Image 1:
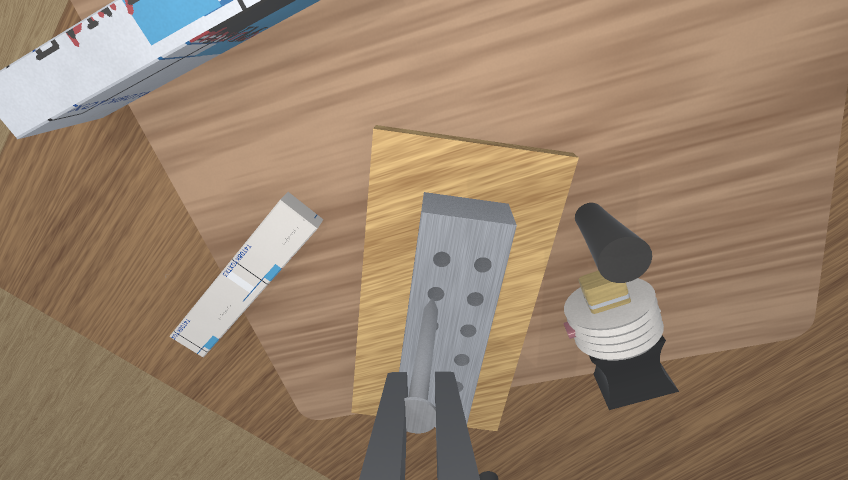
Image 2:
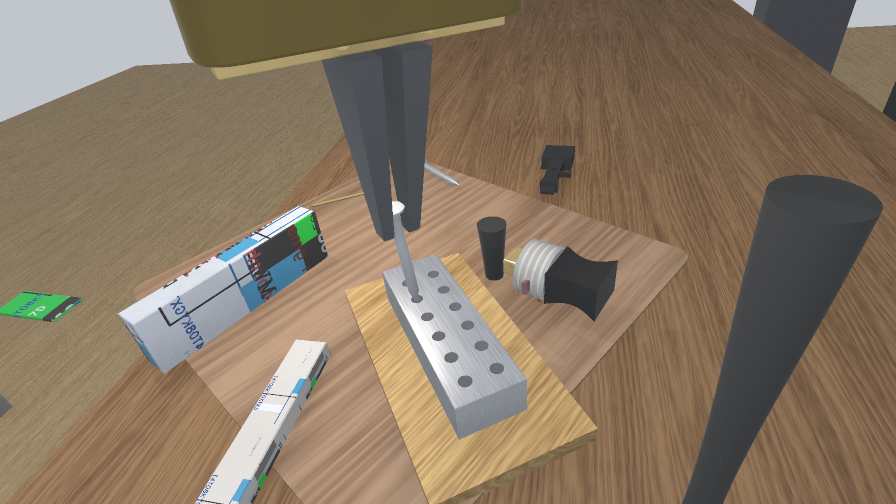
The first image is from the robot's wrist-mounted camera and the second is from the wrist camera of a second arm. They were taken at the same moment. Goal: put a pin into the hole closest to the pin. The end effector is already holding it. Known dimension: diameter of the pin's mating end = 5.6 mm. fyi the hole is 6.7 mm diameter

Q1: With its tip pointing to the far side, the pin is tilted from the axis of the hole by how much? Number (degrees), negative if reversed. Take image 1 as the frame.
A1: 2

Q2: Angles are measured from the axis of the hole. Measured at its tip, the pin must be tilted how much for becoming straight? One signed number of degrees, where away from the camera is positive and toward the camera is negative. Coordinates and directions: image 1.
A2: -2°

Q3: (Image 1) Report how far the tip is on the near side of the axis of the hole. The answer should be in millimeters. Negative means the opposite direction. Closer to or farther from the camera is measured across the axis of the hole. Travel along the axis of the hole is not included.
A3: -2.3

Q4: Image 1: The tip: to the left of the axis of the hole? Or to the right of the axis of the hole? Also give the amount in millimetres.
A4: left, 1.2 mm

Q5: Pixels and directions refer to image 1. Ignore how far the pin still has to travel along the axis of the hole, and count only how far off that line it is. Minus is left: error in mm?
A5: -1.2 mm
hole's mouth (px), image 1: (435, 294)
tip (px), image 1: (432, 298)
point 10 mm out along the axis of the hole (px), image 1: (435, 308)
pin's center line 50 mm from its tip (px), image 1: (419, 391)
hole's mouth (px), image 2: (417, 299)
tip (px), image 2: (416, 301)
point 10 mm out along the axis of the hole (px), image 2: (414, 284)
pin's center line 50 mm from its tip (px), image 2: (396, 225)
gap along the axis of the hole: 0.2 mm
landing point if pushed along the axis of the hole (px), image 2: (416, 302)
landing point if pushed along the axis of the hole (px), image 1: (432, 298)
